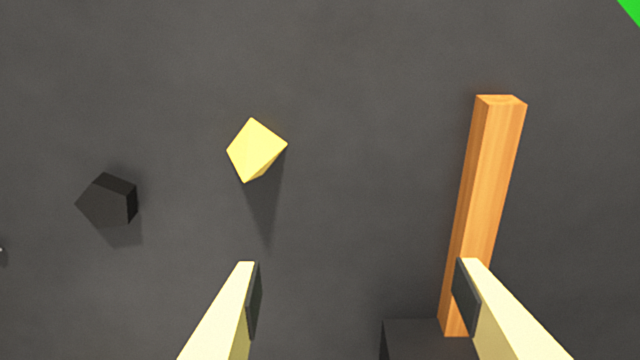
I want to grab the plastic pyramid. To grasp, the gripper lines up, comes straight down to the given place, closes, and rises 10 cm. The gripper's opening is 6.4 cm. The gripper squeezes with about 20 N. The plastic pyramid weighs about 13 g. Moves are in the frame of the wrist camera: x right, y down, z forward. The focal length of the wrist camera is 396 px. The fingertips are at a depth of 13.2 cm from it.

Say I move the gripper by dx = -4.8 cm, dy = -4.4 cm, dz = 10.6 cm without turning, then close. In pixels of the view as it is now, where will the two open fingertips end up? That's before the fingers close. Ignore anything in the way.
[207, 161] and [314, 159]

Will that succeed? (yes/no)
yes
